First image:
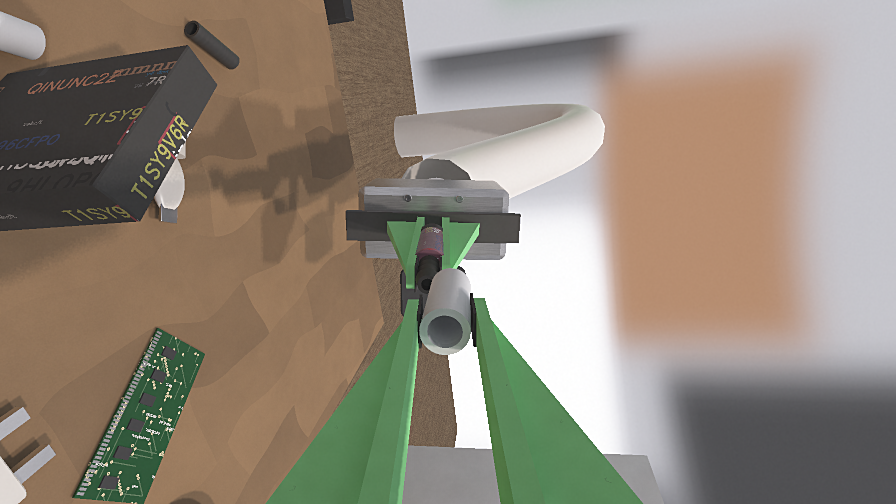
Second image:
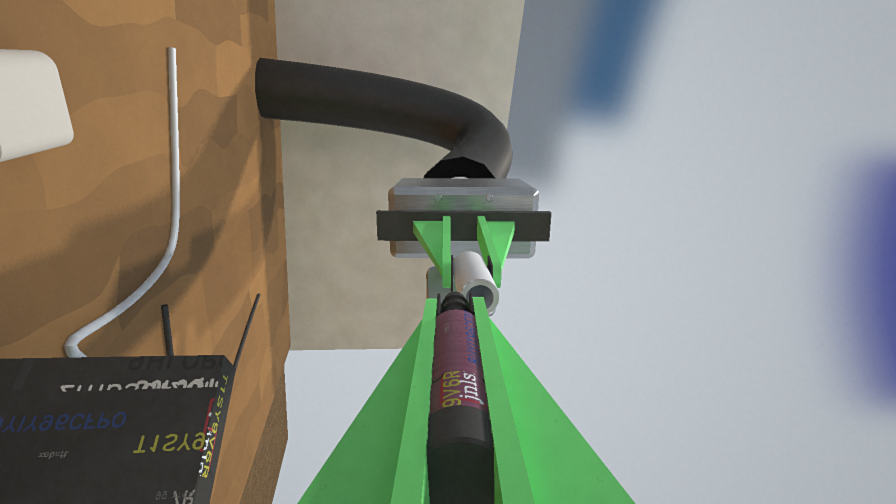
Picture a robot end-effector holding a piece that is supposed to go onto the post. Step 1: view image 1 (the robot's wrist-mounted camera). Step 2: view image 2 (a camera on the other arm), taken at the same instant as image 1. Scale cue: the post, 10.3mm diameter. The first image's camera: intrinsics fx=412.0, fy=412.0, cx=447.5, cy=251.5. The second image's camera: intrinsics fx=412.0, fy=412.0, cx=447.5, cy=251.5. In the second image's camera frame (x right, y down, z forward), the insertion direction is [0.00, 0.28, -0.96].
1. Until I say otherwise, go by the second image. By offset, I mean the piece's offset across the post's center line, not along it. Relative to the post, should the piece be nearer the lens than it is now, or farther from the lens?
Nearer
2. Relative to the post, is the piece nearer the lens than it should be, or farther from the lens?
Farther
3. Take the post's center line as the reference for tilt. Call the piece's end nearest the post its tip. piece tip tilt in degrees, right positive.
3.9
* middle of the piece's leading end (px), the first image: [451, 286]
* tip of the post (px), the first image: [427, 284]
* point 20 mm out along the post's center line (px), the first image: [425, 304]
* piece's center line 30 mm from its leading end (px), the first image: [446, 320]
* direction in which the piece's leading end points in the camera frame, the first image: [0.06, -0.28, 0.96]
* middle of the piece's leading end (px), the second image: [479, 298]
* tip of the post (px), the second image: [454, 301]
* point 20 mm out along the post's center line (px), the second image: [454, 282]
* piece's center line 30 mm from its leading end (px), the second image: [470, 272]
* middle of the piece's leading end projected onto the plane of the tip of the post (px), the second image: [481, 306]
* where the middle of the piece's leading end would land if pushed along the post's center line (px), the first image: [450, 280]
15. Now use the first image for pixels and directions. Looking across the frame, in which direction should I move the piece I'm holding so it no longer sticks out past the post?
To the left.
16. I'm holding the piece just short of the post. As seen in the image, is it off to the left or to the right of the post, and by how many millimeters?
To the right, 9.4 mm
